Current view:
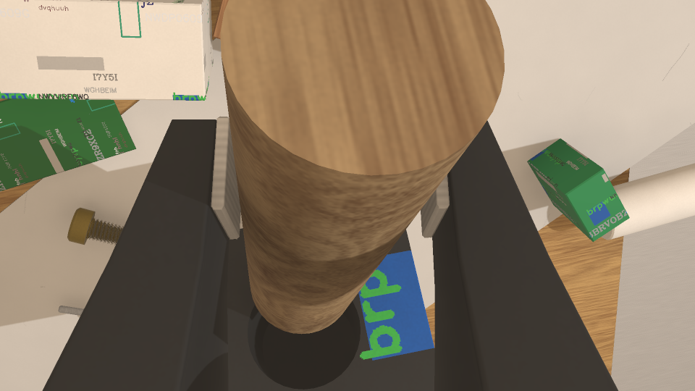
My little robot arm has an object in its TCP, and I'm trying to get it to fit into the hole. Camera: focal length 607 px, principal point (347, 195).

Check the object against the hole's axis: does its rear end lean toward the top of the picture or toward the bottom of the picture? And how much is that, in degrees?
down, 0.1°
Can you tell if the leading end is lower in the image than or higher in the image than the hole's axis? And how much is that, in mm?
higher, 13.4 mm
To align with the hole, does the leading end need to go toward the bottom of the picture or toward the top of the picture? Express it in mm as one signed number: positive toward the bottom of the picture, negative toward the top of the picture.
+13.4
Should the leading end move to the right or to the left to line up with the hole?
right
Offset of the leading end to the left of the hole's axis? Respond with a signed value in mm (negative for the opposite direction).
+0.8
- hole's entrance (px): (304, 330)
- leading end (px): (302, 281)
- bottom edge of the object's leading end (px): (300, 333)
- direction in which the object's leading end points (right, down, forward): [-0.12, 0.34, 0.93]
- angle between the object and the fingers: 89.2°
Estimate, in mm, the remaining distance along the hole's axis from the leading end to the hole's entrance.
Can't tell exactly when looking along the axis: probably 0 to 14 mm. A side view would settle it.
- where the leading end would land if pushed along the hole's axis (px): (302, 282)
